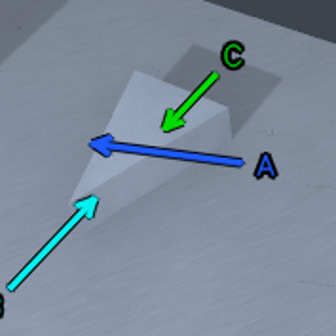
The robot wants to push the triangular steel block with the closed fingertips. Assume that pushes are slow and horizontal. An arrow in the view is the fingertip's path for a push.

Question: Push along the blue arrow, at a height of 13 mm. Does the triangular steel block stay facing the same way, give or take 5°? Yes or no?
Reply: No
